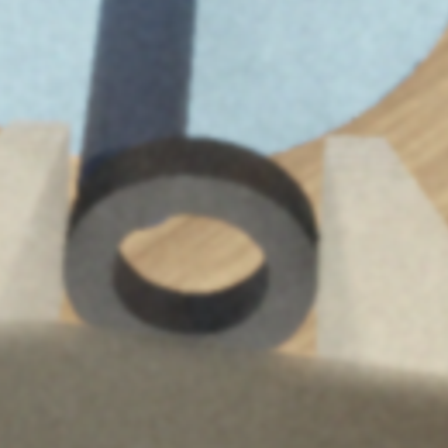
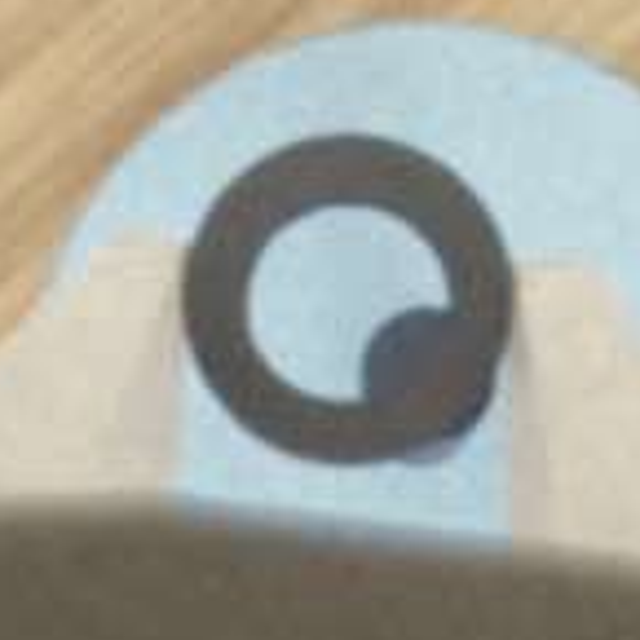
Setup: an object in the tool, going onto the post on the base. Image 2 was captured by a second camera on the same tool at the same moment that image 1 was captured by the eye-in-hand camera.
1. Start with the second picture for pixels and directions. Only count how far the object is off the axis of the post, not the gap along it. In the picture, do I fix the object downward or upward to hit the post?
Fix it downward in the picture.
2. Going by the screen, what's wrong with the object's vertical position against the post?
It's high
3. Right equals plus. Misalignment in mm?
-4 mm
